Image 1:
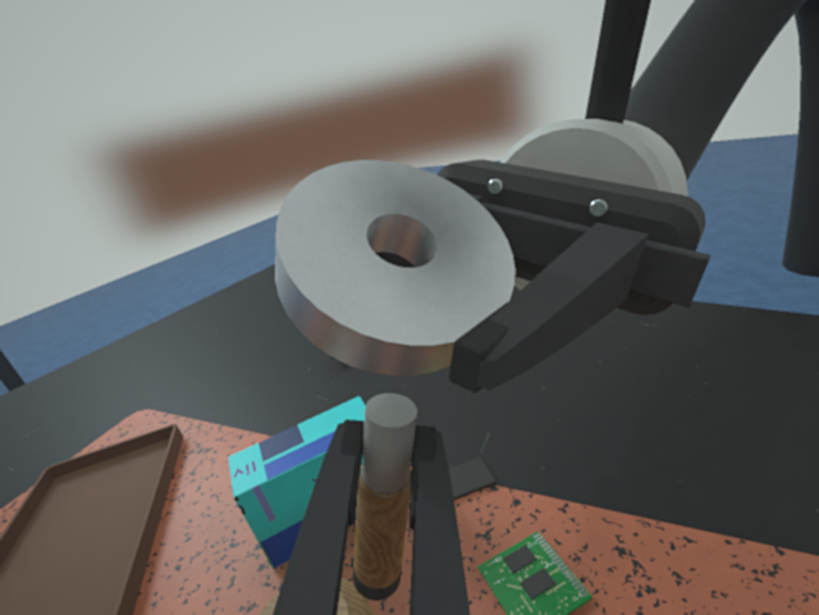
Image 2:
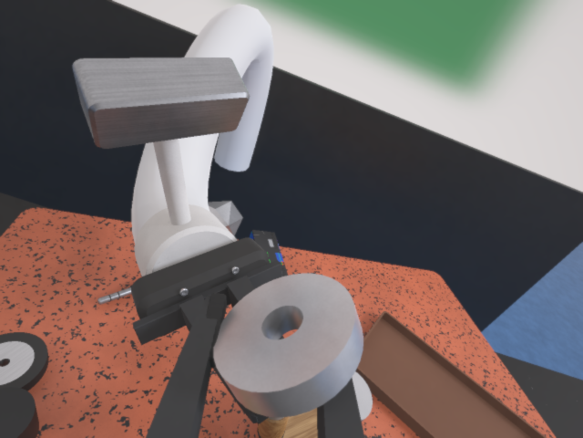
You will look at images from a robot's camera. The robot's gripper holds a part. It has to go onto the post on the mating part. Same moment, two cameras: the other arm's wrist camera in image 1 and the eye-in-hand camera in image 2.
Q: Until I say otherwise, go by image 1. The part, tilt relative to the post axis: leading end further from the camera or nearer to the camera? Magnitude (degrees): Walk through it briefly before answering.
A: If it were straight, the part would be seen about 67° from end-on
It's seen about 41° from end-on
Its back end leans 67 - 41 = 26° nearer to the camera, so its leading end points further from the camera
Final answer: 26° further
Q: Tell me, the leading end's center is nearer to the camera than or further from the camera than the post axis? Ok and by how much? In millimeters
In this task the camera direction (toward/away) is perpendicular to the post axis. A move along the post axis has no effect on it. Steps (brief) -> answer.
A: Image 1: leading end at (389, 276), post at (391, 409)
Image 2: leading end at (293, 345), post at (279, 387)
Let g be the gap along the axis, d the offset away from image 1's camera, and s the offset to the right in image 1
s ≈ -3.0 mm
In image 1 it looks 29.2 mm out along the axis: 0.77 g + 0.63 d + 0.01 s = 29.2
In image 2 it looks 13.7 mm out along the axis: 0.32 g - 0.69 d - 0.65 s = 13.7
Solving: g = 37.6 mm, d = 0.4 mm
Final answer: 0.4 mm further
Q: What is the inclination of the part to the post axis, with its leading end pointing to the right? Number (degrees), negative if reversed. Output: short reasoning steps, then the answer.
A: Leading end at (389, 276)
10 mm back along its center line: (399, 247)
If it were straight, that would be at (392, 234)
The difference has a component of 8.6 px to the right
At about 4.7 px/mm, that's 8.6 / 4.7 = 1.8 mm
Its back end leans asin(1.8 / 10) = 10° that way, so its leading end points to the left
Final answer: -10
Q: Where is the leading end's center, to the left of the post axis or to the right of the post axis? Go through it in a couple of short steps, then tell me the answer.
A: Leading end at (389, 276), post at (391, 409)
Gap along the axis ≈ 37.6 mm
Pushed straight on, it lands at (379, 408)
Its miss has a component of 11.4 px to the left
Scale that way ≈ 3.77 px/mm
Offset = 11.4 / 3.77 = 3.0 mm
Final answer: left
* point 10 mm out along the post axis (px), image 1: (393, 378)
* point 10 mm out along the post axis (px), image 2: (280, 378)
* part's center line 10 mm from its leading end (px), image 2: (284, 326)
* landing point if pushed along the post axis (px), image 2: (285, 383)
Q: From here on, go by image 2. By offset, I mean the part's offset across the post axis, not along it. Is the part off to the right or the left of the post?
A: It's off to the right.
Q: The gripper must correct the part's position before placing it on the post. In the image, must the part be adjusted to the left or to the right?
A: To the left
